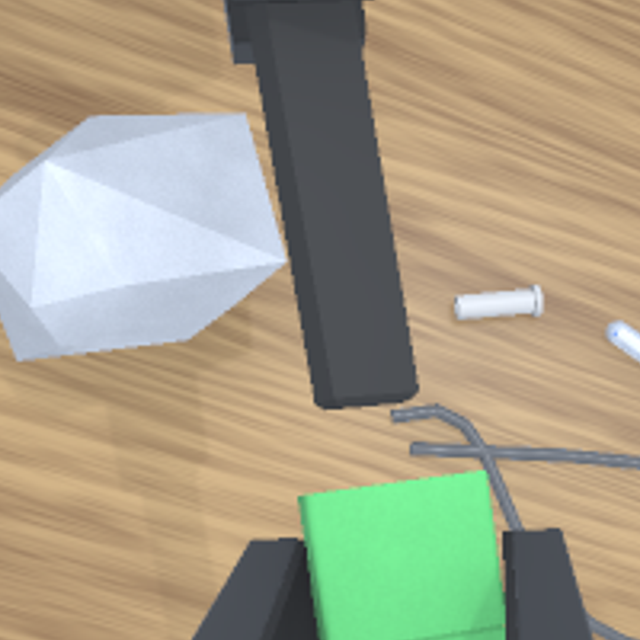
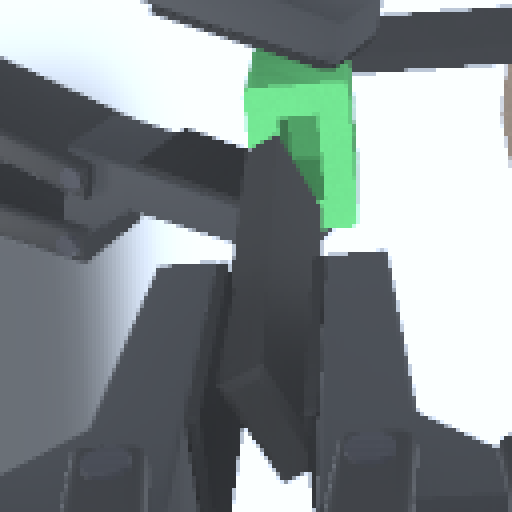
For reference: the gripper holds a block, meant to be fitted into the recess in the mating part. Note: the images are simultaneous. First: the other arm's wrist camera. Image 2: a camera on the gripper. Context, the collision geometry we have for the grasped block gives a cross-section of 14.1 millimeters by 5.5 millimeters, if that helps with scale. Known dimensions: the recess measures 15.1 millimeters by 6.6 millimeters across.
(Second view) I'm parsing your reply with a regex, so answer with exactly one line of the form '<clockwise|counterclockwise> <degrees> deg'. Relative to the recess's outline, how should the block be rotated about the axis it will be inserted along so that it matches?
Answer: clockwise 24 deg

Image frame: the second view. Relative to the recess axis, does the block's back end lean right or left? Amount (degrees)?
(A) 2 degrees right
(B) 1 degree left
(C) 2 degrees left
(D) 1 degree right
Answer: A

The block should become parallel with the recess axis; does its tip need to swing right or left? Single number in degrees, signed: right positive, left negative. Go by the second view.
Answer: 2

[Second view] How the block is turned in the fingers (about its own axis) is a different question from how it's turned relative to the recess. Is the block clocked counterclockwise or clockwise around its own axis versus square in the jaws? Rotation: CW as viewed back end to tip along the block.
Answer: counterclockwise

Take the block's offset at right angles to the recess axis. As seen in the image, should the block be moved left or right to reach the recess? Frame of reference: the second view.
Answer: Right

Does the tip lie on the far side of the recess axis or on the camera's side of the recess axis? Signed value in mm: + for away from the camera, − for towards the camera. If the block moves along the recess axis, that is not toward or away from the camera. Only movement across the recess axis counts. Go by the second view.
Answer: -1.0

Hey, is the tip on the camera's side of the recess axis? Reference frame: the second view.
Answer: yes

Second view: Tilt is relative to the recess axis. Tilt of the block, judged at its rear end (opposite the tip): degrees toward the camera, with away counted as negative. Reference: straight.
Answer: 2°

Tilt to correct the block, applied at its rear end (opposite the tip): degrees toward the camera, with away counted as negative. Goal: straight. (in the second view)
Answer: -2°

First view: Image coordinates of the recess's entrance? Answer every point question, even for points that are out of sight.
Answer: (389, 483)

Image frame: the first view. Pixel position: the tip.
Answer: (369, 404)

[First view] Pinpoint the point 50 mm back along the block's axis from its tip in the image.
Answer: (306, 42)

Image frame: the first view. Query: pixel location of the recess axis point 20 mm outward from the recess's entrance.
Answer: (368, 343)

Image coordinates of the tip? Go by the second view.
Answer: (284, 177)

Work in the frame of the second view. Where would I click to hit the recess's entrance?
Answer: (301, 159)

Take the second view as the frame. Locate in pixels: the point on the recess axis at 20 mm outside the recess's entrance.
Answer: (297, 206)

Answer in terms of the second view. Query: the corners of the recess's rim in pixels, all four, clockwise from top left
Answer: (277, 117), (317, 114), (325, 200), (286, 202)

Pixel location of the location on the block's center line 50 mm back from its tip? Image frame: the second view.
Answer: (278, 317)

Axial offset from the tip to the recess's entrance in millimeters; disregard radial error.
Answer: 11.3 mm

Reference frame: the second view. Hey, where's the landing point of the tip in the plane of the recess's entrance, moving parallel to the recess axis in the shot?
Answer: (287, 152)

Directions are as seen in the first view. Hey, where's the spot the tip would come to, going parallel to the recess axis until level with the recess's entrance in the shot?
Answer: (380, 484)
